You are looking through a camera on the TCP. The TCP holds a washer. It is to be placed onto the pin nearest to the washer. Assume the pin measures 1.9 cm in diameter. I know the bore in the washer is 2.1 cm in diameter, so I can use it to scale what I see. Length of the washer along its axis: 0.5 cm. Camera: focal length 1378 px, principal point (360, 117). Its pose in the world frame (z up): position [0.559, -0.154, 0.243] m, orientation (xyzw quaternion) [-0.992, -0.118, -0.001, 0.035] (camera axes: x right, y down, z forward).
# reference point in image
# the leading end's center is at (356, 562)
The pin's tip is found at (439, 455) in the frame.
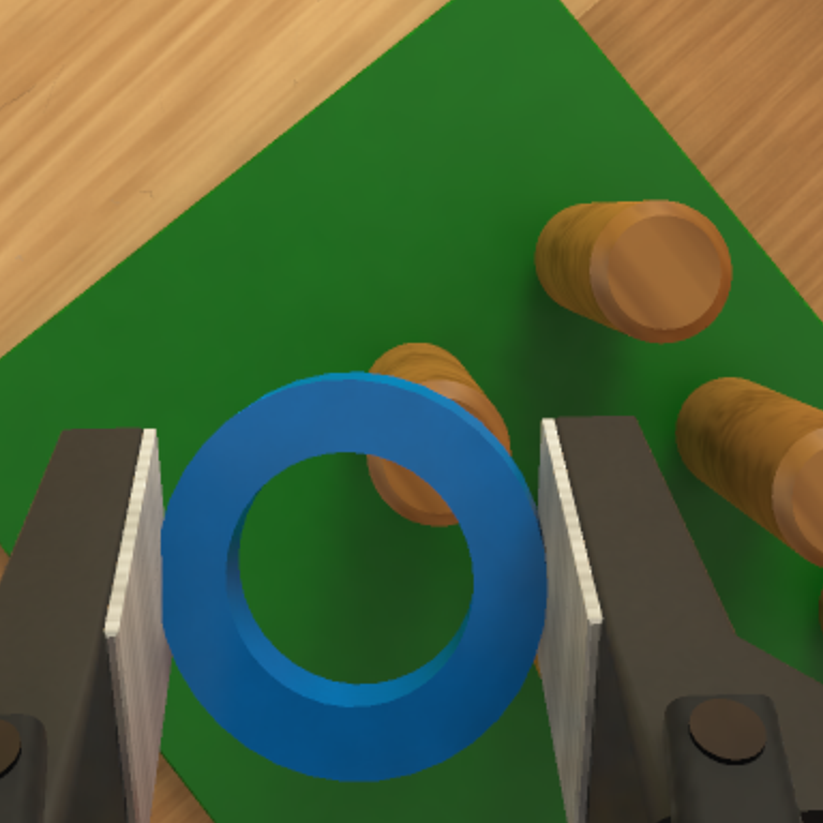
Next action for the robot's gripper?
Swing the washer's rear end 8° right, pivoting on its leading end. Shift the washer 11.4 mm right and 1.0 mm down in the image. Then slide it straight on.
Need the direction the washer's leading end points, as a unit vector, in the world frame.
[0.13, 0.04, -0.99]
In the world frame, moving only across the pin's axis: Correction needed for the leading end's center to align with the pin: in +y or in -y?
+y
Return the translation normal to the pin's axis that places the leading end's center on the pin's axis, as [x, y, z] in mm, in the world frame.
[11.3, 1.7, 0.0]
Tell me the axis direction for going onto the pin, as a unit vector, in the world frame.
[0.00, 0.00, -1.00]
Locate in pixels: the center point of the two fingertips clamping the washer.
(351, 529)
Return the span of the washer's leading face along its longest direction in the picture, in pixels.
386 px
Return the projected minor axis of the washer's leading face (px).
369 px
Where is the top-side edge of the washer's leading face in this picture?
(356, 371)
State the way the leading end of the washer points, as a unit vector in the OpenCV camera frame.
[0.12, 0.06, 0.99]
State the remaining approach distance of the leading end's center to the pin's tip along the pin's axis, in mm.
Hard to tell when looking along the axis: probably 44 to 64 mm. A side view would help.
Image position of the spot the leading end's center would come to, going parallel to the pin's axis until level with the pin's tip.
(352, 448)
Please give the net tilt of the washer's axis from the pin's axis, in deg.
8°
